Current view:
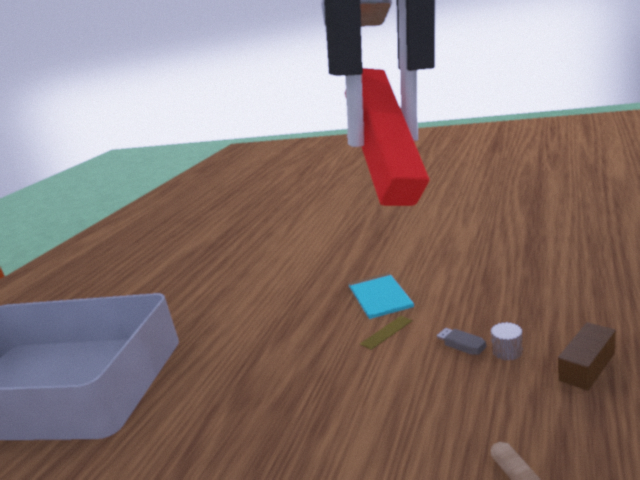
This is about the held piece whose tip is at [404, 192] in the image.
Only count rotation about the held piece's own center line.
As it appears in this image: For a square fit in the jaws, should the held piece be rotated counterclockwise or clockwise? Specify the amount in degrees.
9° counterclockwise
